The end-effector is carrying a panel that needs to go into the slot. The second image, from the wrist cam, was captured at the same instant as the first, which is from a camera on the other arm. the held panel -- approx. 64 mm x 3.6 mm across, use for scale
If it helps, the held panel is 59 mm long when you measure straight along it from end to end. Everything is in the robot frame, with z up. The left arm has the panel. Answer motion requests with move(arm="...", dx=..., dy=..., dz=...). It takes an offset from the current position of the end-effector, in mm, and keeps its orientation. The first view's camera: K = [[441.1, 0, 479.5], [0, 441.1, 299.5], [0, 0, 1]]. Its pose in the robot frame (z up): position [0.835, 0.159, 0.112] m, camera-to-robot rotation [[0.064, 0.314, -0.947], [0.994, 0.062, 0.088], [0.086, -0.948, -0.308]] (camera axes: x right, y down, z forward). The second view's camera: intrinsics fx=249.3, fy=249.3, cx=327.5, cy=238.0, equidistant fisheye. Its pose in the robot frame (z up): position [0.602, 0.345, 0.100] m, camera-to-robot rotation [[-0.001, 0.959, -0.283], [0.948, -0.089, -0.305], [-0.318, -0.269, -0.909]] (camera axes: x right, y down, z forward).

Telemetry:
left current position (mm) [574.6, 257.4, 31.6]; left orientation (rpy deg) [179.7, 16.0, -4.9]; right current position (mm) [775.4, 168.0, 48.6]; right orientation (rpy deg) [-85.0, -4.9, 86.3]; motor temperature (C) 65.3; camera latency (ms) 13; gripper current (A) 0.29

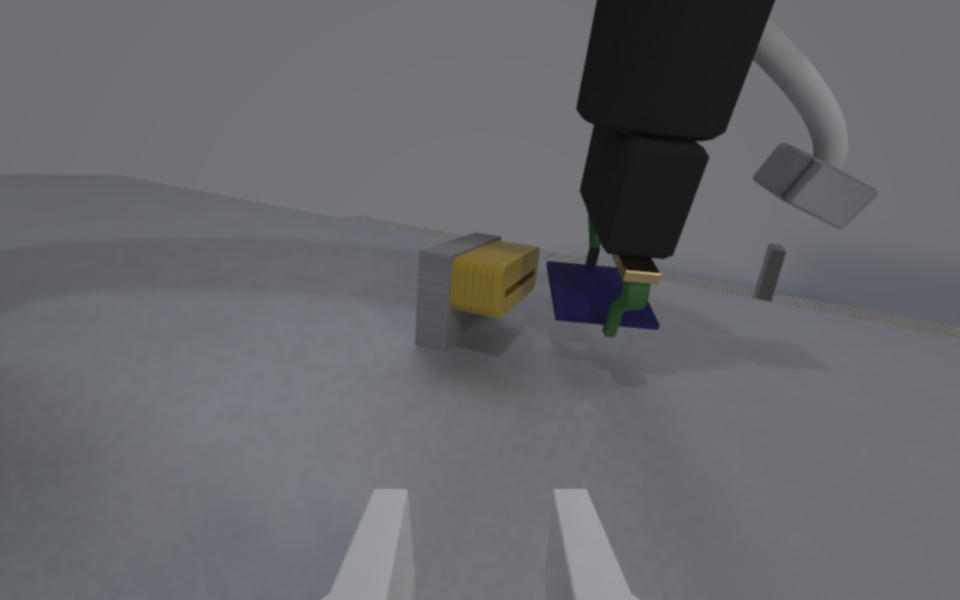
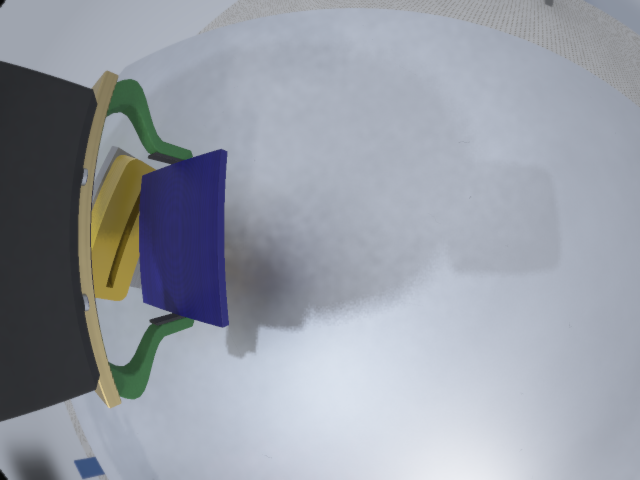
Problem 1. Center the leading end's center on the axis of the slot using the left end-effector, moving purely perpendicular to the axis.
move(arm="left", dx=4.5, dy=-2.2, dz=1.7)
